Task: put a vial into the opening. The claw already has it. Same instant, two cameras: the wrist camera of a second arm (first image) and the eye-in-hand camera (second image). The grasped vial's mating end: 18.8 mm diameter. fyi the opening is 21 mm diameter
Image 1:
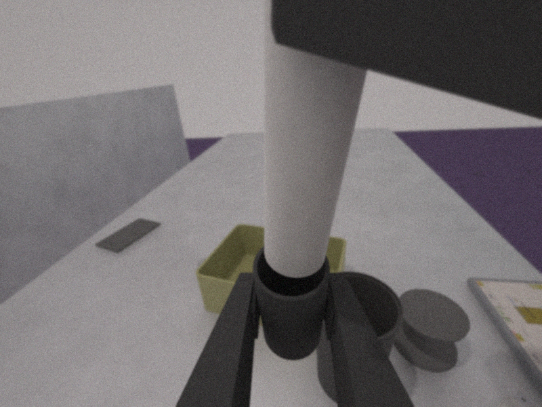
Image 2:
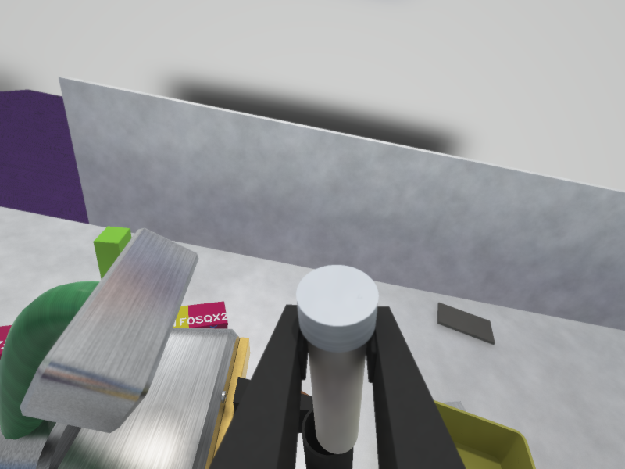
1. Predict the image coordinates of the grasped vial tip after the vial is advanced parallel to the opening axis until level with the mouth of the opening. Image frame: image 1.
(294, 255)

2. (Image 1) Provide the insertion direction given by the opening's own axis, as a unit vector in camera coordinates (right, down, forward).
[0.06, 0.77, 0.64]

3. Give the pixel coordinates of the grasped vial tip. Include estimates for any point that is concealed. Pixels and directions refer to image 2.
(336, 430)

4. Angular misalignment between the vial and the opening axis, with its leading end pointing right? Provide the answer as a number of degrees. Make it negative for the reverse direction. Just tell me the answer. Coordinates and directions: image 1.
-4

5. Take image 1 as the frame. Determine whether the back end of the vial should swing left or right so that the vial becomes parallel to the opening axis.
Left

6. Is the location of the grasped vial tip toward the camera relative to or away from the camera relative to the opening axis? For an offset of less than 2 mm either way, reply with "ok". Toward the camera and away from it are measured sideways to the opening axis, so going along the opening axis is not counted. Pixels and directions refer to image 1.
Away

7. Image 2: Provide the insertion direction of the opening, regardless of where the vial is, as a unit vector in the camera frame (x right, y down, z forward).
[0.05, 0.85, 0.52]

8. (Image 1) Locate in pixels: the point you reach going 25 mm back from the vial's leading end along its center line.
(301, 190)

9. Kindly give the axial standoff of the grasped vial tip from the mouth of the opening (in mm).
0.7

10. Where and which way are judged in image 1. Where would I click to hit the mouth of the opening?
(290, 265)

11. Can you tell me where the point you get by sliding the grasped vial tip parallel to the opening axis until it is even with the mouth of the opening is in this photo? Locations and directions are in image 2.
(336, 430)

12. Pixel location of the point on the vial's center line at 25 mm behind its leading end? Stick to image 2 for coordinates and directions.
(336, 402)

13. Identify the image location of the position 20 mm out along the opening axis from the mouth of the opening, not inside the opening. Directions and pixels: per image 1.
(290, 217)

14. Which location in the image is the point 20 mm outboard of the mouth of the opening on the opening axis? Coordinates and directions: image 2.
(326, 403)

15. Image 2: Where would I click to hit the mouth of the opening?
(327, 428)

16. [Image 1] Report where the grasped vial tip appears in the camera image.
(294, 253)

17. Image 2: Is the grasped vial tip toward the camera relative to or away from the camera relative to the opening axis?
Toward

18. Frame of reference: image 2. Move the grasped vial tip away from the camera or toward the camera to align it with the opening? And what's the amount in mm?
1.0 mm away

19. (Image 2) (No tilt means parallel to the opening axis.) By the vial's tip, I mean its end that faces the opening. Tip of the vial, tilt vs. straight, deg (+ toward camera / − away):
-4°

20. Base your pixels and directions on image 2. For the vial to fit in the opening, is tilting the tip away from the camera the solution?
No
